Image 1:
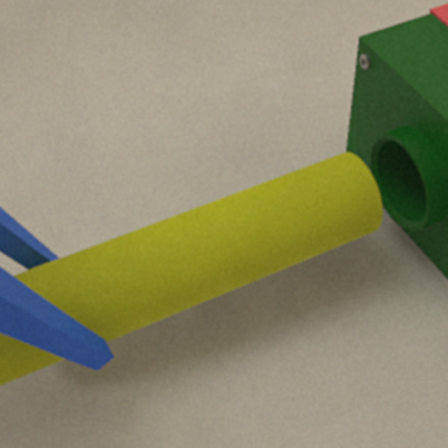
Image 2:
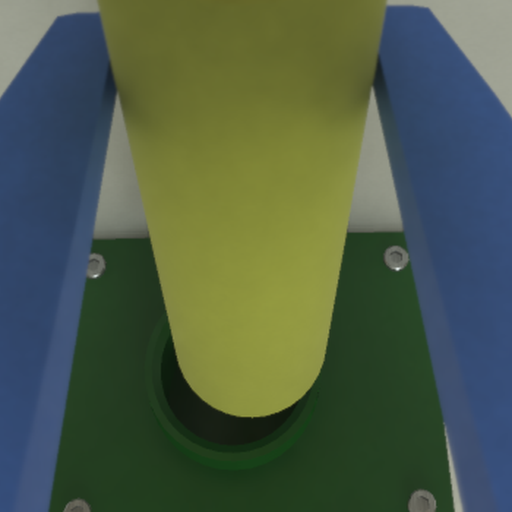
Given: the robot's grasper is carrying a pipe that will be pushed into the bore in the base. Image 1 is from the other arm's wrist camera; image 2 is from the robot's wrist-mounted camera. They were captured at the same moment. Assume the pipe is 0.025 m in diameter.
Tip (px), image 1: [358, 192]
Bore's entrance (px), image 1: [397, 182]
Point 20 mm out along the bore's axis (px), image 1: [340, 205]
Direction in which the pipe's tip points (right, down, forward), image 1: [0.88, -0.33, 0.35]
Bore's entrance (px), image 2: [232, 365]
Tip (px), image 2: [250, 336]
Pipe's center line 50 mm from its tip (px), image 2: [248, 221]
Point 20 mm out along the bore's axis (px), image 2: [230, 330]
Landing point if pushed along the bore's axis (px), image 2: [251, 356]
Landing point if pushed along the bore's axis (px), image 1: [390, 179]
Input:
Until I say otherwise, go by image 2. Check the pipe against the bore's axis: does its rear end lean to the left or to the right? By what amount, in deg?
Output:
0.0°
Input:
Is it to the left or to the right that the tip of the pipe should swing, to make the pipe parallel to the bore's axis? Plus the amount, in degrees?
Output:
0.0°
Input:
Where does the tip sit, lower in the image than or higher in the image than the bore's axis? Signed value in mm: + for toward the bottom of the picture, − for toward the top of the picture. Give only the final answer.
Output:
-1.5
